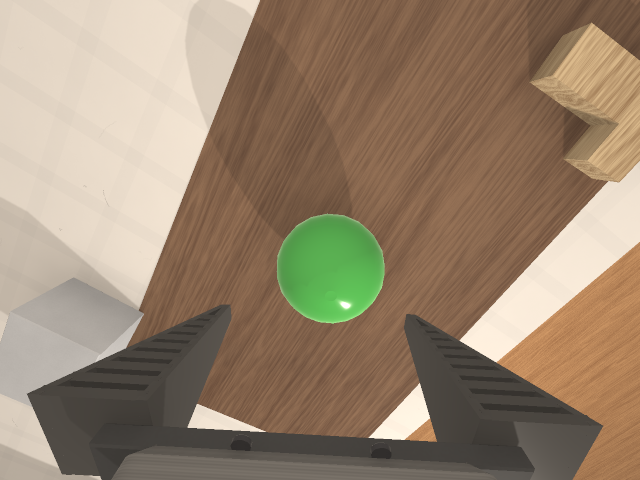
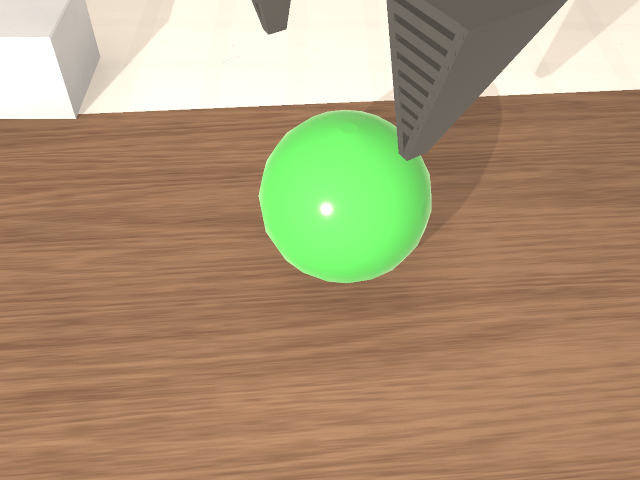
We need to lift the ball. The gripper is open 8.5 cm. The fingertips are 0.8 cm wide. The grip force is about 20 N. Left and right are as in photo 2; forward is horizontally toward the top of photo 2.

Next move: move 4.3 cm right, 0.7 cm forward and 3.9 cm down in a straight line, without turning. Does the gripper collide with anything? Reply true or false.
false
